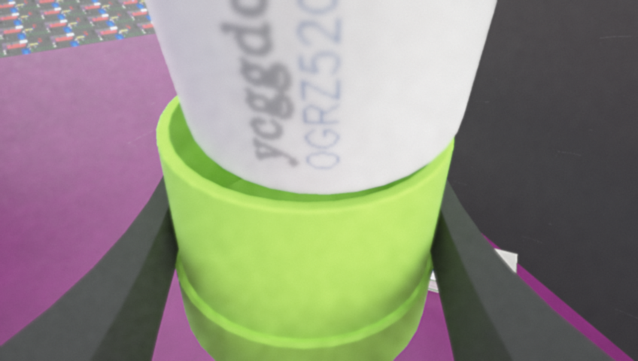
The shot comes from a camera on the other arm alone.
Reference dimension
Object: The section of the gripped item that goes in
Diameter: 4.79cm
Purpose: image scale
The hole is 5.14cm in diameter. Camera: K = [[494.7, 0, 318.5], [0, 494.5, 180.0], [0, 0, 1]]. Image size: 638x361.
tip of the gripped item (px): [323, 88]
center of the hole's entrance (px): [306, 116]
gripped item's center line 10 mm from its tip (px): [322, 38]
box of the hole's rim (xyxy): [168, 60, 442, 201]
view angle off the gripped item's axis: 52 degrees
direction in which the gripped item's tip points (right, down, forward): [0.03, 0.66, 0.75]
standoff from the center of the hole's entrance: 8 mm
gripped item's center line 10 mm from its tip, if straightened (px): [325, 32]
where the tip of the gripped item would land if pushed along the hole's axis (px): [322, 128]
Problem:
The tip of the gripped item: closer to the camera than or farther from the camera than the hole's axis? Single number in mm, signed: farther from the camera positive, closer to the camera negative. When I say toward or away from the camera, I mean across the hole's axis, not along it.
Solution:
-4
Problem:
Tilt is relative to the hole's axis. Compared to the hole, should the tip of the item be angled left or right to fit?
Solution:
Left.
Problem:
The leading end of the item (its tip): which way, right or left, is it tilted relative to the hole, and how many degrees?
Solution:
Right, 3°
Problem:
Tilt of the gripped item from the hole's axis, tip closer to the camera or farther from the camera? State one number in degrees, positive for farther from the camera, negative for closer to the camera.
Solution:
+11
